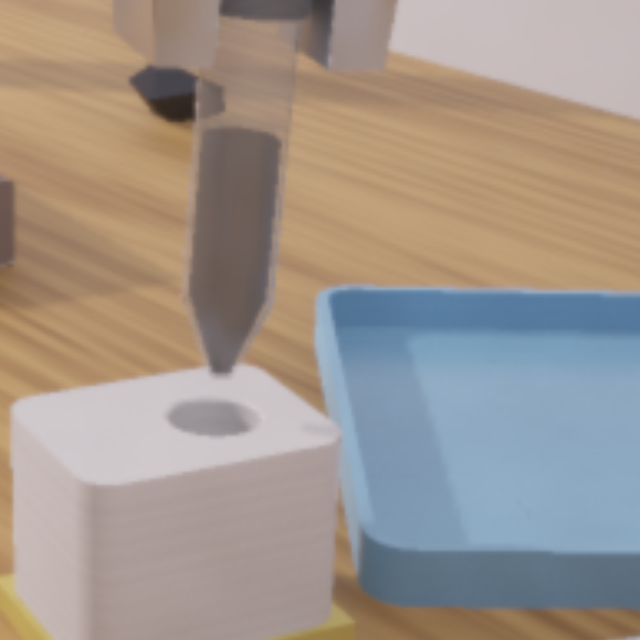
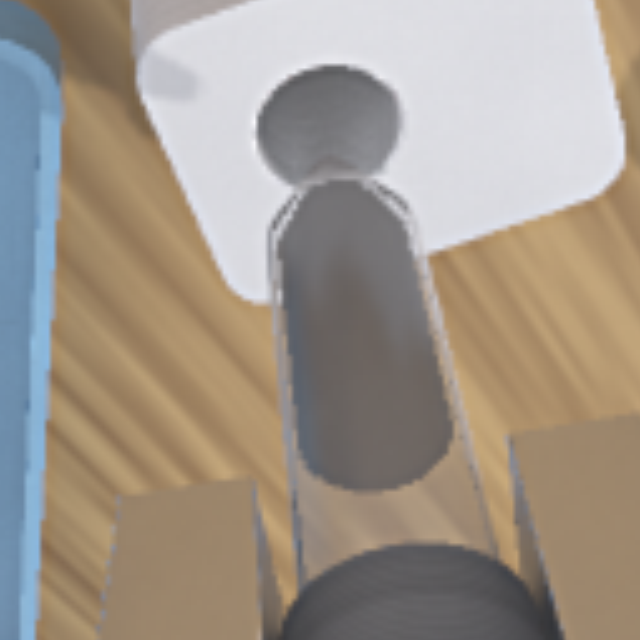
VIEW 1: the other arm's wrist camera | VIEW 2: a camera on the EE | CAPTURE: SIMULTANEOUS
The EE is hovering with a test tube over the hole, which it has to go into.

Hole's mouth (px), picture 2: (328, 132)
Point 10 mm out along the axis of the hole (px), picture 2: (343, 182)
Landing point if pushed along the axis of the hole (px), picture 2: (321, 136)
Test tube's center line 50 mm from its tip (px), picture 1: (246, 75)
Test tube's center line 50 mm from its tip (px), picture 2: (390, 524)
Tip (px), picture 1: (220, 375)

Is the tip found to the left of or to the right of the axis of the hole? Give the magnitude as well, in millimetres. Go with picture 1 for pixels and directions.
Right, 0.8 mm

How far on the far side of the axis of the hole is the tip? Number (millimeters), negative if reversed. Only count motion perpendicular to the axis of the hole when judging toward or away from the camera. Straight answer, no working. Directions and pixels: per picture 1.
0.5

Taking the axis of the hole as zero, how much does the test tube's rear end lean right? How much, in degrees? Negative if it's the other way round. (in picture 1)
3

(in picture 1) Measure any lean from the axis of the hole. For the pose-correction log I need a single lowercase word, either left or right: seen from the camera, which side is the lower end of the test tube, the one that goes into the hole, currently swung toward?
left
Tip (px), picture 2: (330, 170)

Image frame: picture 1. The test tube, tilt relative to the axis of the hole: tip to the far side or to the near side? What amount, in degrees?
Near side, 1°
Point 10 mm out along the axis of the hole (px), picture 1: (216, 360)
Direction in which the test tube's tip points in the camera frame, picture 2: [-0.07, -0.58, 0.81]
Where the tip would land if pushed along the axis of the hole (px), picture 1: (219, 414)
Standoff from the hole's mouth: 7.0 mm
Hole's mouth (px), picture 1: (214, 415)

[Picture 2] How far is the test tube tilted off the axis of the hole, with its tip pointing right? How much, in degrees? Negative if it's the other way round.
3
